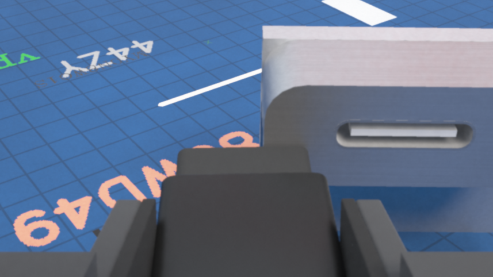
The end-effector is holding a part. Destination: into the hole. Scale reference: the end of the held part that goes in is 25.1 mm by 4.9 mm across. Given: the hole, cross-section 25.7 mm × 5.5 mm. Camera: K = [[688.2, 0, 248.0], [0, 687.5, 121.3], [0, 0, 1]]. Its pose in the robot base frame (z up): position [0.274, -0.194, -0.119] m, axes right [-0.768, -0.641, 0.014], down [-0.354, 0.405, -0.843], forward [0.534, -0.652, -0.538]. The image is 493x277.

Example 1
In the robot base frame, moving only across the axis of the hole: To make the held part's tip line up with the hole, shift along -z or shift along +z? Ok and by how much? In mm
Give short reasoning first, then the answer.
Move right ≈ 30.8 mm, along [-0.75, -0.63, 0.20]
Move farther from the camera ≈ 1.4 mm, along [-0.16, -0.13, -0.98]
z: 30.8 × 0.2 + 1.4 × -0.98 = 4.8 mm
So: 4.8 mm +z
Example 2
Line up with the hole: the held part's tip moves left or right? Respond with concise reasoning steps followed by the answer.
Tip at [243, 156], hole at [404, 135]
Gap along the axis ≈ 0.6 mm
Pushed straight in, it lands at [243, 154]
Its miss has a component of 162.5 px left
Scale that way ≈ 5.27 px/mm
Offset = 162.5 / 5.27 = 30.8 mm
So: right
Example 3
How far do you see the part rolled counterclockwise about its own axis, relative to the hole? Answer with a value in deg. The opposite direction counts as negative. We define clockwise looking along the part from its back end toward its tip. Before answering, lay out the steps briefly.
Across its tip, its midline runs from [177, 157] to [307, 155]
Matched to the hole, that would run from [177, 156] to [307, 155]
So it's rolled about 1° counterclockwise
So: 1
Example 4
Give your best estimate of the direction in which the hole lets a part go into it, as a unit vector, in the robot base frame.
[0.64, -0.77, 0.00]
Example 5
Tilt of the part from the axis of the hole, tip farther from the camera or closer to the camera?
closer
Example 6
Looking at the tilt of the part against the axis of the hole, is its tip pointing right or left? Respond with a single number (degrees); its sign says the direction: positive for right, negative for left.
-1
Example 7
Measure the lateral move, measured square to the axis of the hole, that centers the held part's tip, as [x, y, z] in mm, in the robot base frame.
[-23.4, -19.5, 4.9]
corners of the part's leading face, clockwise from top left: [177, 147], [308, 144], [307, 165], [178, 167]
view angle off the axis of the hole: 36°
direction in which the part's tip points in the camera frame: [-0.03, -0.57, 0.82]
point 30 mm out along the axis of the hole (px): [442, 244]
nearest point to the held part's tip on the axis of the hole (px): [405, 137]
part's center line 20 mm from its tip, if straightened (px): [242, 225]
